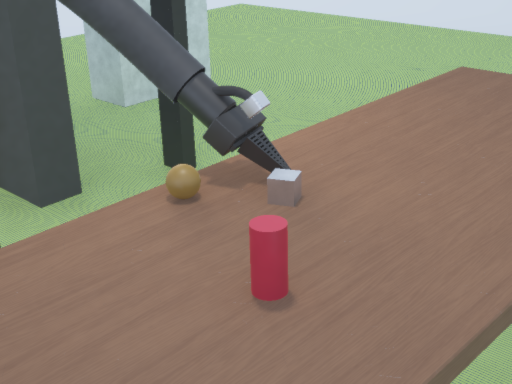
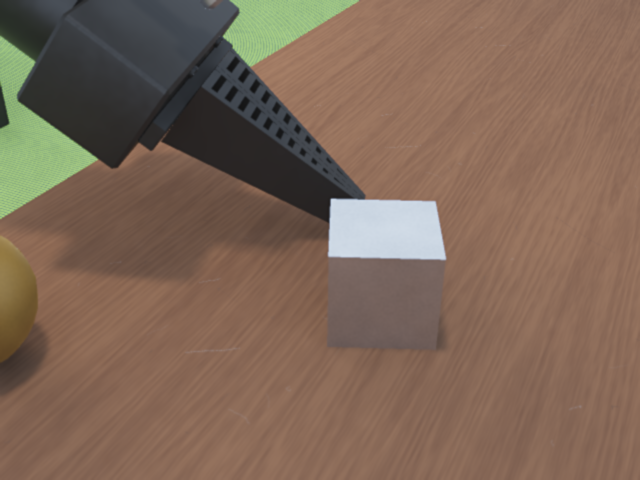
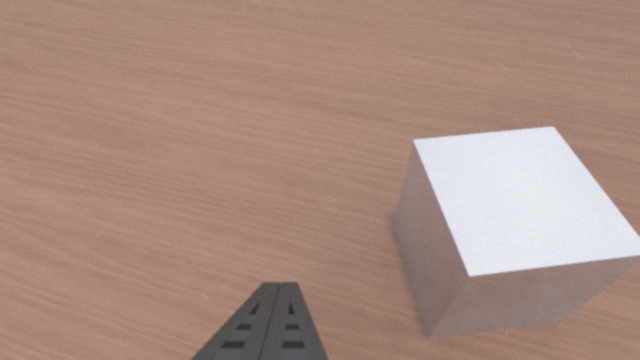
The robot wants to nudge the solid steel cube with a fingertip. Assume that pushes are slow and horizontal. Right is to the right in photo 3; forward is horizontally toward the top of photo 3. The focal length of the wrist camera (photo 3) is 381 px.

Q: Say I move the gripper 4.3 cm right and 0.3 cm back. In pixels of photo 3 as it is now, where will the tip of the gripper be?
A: [460, 320]

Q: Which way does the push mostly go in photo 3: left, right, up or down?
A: right

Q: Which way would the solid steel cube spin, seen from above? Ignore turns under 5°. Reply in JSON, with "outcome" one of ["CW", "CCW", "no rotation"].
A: {"outcome": "CCW"}
